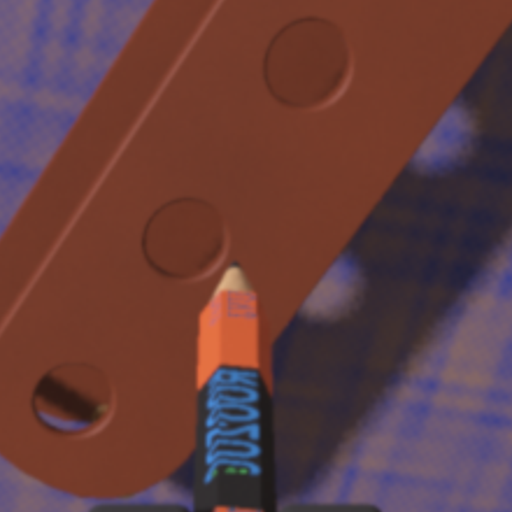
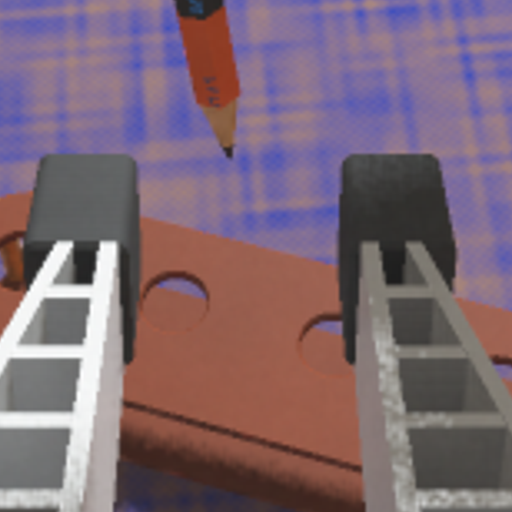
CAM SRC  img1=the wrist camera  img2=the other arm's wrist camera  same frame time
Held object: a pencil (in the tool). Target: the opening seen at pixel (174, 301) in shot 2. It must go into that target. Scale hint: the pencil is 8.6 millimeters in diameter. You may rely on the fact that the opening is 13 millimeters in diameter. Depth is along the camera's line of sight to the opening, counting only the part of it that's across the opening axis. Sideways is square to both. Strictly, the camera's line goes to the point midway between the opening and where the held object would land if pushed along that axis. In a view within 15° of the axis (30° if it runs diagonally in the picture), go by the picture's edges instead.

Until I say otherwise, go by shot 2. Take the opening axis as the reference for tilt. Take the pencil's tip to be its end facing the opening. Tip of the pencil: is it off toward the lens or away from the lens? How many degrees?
Toward the lens, 10.0°
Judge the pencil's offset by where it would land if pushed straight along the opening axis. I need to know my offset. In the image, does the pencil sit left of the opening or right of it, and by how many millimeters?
Right of it, 12.9 mm
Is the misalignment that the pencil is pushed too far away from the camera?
Yes
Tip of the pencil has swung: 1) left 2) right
2
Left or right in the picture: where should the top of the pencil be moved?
Right
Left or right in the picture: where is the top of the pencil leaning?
Left
